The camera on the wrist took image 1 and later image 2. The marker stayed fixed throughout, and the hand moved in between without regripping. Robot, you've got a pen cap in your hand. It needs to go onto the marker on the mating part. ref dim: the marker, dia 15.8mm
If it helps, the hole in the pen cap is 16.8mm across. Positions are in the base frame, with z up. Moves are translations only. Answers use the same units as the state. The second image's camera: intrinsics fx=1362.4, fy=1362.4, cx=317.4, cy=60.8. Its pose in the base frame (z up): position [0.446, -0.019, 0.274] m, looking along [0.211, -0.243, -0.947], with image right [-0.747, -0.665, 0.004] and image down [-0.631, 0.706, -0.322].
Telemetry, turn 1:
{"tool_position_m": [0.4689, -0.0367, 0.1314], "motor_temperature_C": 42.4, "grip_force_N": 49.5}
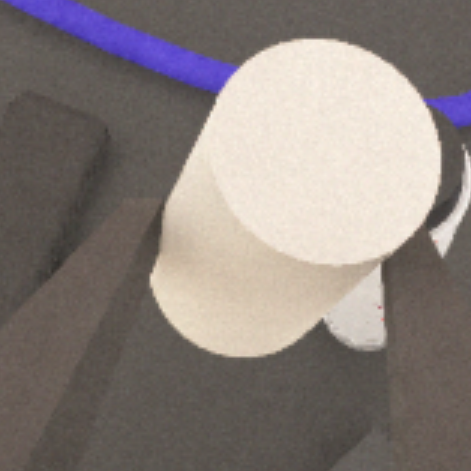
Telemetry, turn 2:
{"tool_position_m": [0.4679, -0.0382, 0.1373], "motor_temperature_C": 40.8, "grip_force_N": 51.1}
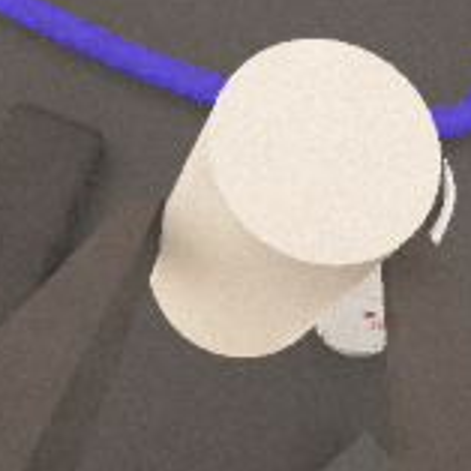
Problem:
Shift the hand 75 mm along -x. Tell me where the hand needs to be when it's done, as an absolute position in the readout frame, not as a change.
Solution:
[0.3929, -0.0382, 0.1373]
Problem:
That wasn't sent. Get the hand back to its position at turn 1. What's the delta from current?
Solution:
[0.0010, 0.0015, -0.0059]
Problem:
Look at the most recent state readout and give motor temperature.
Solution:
40.8 C
